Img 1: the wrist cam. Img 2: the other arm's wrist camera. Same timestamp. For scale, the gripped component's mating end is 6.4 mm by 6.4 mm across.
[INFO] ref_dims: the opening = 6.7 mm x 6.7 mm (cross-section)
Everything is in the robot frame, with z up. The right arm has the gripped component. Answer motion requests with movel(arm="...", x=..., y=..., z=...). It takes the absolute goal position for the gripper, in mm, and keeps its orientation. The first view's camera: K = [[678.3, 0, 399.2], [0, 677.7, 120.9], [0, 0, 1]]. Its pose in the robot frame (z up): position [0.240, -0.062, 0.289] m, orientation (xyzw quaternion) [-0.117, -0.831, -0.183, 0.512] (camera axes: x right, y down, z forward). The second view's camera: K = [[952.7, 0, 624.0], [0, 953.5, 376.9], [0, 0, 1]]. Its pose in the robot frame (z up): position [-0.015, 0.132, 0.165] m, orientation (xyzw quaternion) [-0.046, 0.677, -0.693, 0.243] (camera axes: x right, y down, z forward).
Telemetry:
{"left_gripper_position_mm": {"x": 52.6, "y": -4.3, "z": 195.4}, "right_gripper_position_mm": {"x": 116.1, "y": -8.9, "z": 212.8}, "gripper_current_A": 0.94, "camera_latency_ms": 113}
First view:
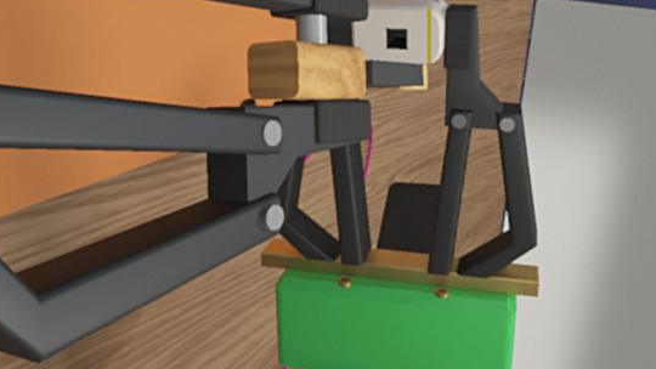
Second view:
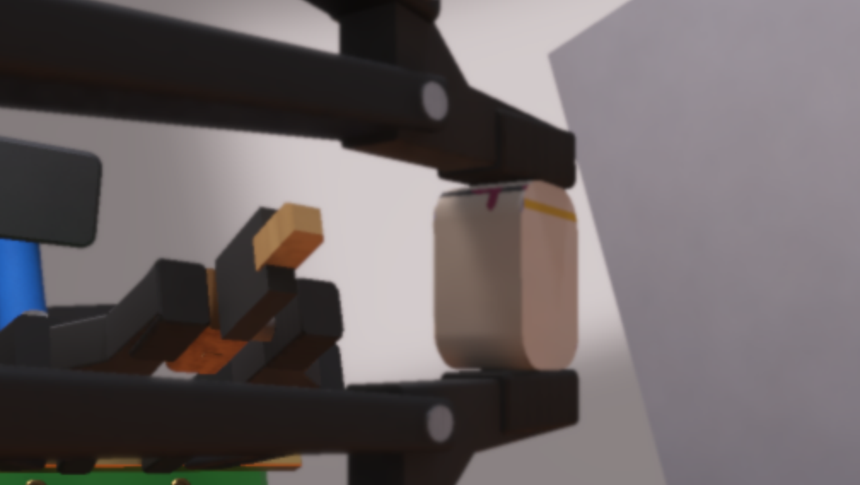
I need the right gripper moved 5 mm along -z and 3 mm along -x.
movel(arm="right", x=113.1, y=-8.9, z=207.8)
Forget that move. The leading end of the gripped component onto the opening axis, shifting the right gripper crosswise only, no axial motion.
movel(arm="right", x=119.3, y=-9.2, z=201.9)
